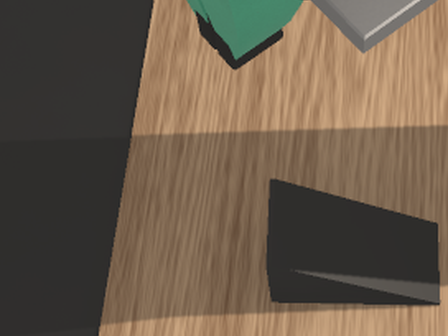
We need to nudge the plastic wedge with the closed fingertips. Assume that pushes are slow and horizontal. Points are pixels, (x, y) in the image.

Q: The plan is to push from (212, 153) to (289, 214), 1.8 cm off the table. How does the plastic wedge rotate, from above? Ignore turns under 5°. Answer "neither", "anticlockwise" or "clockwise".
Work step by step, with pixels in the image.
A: In the image, it goes mostly right.
The center of mass is at (331, 250).
The push's line passes through the center of mass.
Pushing right, through the center of mass, slides it with almost no turn.
Answer: neither
